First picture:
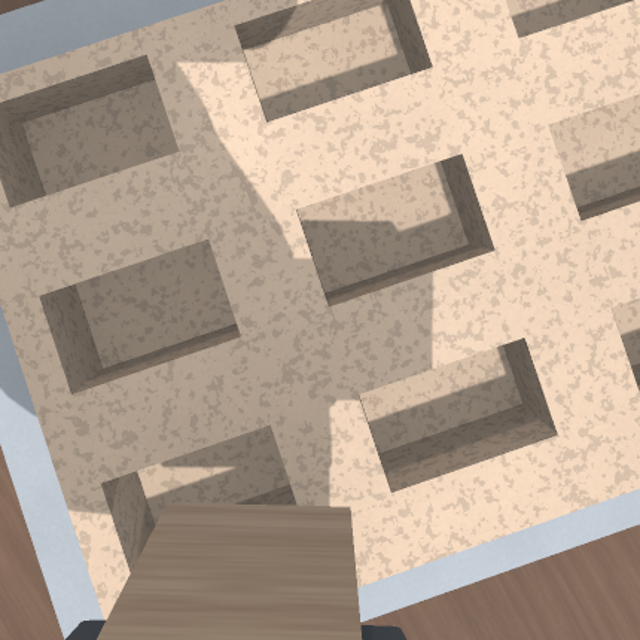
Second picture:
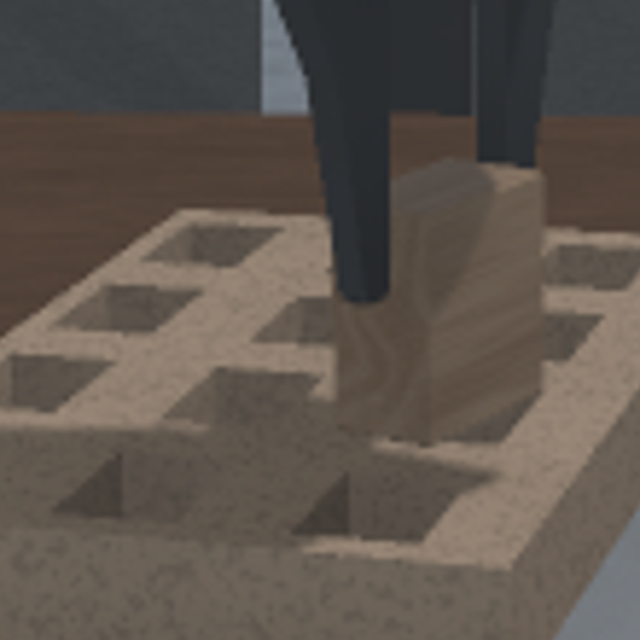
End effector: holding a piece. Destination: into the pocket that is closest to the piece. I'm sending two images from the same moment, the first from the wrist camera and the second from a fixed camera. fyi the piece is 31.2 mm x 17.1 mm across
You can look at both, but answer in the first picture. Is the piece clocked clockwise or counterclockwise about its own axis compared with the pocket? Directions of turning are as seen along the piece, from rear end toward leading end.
clockwise
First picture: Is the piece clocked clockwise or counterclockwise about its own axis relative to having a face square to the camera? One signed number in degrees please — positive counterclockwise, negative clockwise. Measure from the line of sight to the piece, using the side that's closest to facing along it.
10
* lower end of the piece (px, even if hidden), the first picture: x=258, y=553
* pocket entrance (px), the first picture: x=202, y=503
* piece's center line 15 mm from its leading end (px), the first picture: x=247, y=609
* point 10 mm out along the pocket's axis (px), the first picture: x=193, y=530
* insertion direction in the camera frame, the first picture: [-0.02, 0.02, 1.00]
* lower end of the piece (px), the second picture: x=440, y=412
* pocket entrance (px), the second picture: x=383, y=505
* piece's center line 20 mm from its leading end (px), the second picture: x=439, y=285
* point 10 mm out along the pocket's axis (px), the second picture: x=383, y=441
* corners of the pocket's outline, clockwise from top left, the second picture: x=349, y=468, x=473, y=478, x=419, y=544, x=288, y=533
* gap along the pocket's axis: 12.1 mm
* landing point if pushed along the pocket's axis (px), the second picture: x=440, y=489
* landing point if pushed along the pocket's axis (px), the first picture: x=262, y=518
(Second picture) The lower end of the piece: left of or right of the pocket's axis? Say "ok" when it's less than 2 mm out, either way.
right
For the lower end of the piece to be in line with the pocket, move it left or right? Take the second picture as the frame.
left
